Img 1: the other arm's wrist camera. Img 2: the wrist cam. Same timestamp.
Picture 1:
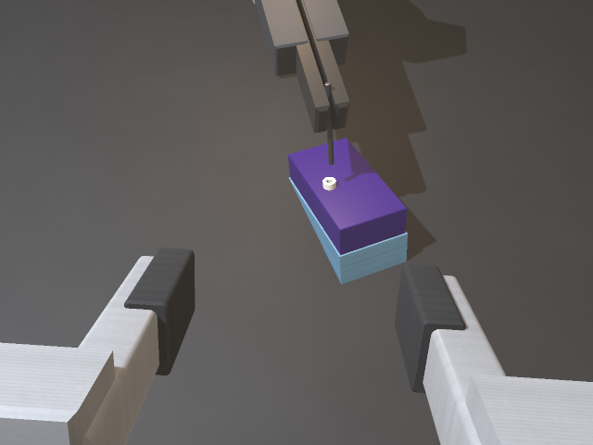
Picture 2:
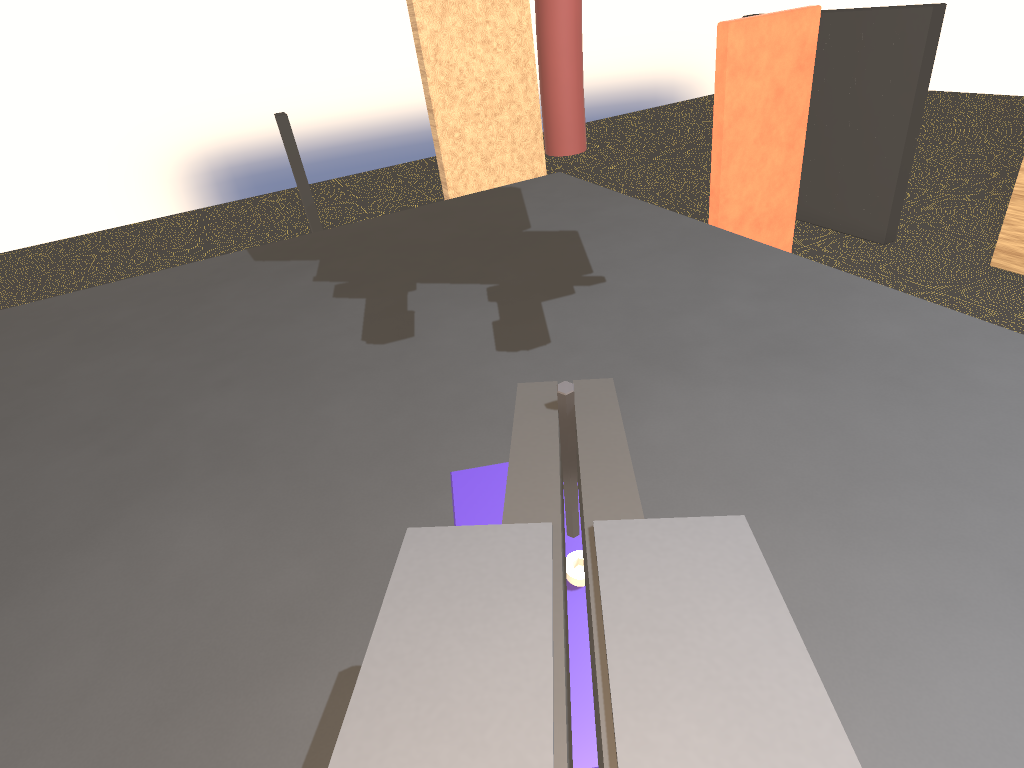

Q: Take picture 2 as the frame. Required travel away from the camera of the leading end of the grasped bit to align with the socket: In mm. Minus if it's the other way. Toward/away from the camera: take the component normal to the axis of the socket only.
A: -1.6
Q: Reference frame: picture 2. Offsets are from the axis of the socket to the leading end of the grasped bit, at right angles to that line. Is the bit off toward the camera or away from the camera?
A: away from the camera
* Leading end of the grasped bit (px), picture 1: [331, 163]
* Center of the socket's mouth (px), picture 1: [329, 180]
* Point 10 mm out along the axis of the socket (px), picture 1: [328, 166]
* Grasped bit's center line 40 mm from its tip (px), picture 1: [328, 97]
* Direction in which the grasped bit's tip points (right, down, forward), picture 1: [0.08, 0.74, 0.67]
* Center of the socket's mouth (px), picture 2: [579, 564]
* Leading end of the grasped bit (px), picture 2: [573, 532]
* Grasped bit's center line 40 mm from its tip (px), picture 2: [566, 416]
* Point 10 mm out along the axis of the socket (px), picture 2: [579, 544]
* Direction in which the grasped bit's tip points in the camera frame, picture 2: [0.09, 0.67, 0.74]
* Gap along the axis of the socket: 12.5 mm
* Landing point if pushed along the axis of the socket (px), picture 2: [574, 558]
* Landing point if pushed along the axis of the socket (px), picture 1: [332, 182]
